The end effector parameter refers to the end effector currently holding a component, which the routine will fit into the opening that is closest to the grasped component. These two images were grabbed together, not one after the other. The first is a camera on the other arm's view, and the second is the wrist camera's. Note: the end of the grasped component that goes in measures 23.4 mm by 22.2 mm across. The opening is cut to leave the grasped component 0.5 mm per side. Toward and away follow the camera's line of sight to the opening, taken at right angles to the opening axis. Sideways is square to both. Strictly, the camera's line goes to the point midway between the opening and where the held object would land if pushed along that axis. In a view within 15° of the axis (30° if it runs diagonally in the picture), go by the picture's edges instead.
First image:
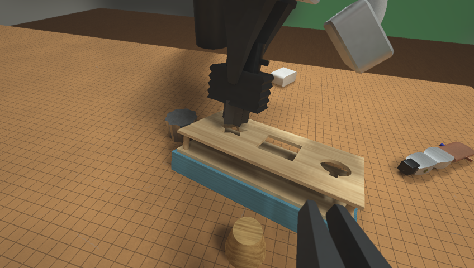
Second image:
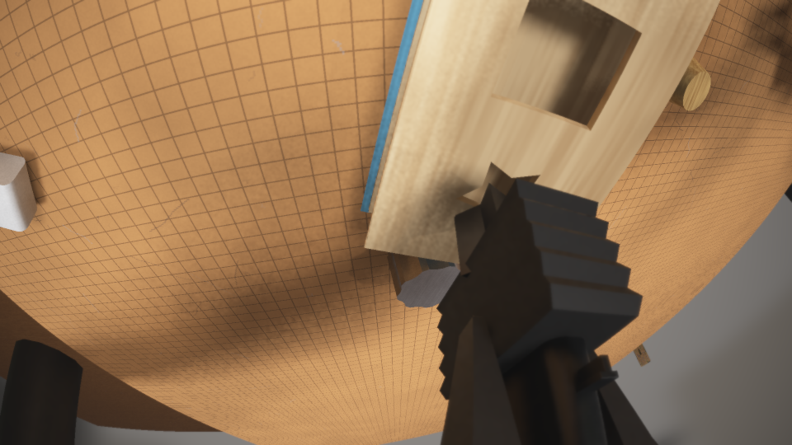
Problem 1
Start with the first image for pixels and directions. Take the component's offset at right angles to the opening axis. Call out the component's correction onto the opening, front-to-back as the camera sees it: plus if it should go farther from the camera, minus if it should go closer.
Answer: -2.3 mm
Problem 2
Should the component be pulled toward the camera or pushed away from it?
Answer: pulled
